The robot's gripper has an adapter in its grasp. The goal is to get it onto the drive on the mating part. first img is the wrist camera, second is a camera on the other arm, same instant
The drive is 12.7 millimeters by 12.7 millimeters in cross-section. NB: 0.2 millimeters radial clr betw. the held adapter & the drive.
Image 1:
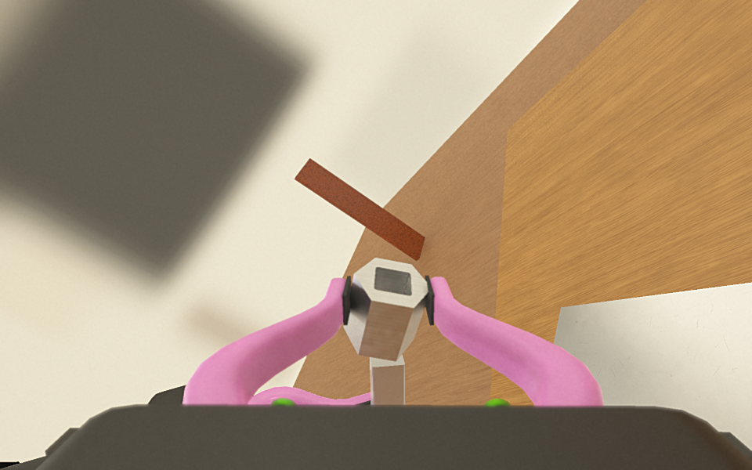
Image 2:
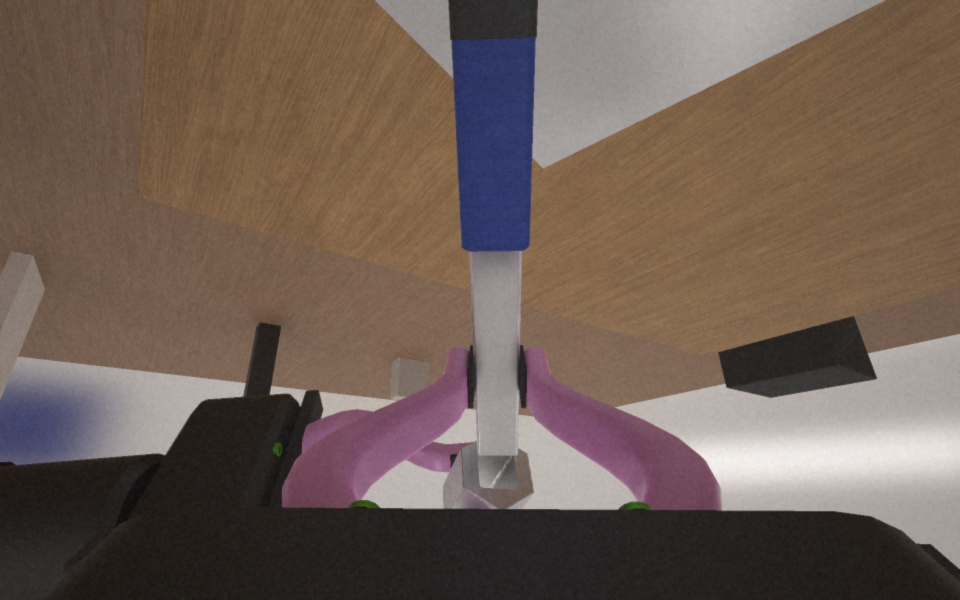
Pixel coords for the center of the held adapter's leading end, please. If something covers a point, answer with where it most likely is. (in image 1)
(378, 333)

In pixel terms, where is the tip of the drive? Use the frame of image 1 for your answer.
(386, 356)

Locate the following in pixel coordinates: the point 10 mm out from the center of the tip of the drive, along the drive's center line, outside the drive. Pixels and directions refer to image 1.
(386, 333)

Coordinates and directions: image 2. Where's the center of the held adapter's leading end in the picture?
(497, 469)

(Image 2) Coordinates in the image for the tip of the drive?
(497, 440)

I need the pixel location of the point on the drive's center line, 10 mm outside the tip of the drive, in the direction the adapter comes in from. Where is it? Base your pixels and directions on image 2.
(497, 461)

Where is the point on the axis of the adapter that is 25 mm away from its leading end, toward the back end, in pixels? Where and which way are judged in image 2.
(476, 503)

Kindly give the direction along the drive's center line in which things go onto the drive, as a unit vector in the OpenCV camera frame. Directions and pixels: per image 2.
[-0.03, -0.87, -0.49]

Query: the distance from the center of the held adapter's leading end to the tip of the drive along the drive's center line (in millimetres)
10 mm

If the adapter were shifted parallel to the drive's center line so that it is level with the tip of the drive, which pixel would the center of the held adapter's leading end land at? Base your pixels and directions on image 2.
(497, 447)

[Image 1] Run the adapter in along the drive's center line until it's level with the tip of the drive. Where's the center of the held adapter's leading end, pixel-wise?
(379, 357)

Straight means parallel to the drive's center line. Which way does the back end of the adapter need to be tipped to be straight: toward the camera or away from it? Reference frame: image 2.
The back end needs to be tipped toward the camera.

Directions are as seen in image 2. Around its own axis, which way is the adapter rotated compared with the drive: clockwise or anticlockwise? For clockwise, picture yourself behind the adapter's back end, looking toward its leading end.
Clockwise

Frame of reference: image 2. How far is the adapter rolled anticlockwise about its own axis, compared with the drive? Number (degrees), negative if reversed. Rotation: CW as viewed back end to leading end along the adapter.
-8

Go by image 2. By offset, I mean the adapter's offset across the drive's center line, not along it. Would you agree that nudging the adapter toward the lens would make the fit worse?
Yes

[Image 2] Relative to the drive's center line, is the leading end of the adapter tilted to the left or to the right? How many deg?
Right, 18 degrees

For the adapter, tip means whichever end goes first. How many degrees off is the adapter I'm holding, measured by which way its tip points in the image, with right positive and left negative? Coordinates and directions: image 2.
18°

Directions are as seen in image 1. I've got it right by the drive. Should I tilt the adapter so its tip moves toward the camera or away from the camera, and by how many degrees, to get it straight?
Tip toward the camera, 17°

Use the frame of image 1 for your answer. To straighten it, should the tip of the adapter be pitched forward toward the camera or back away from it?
The tip should be pitched forward toward the camera.
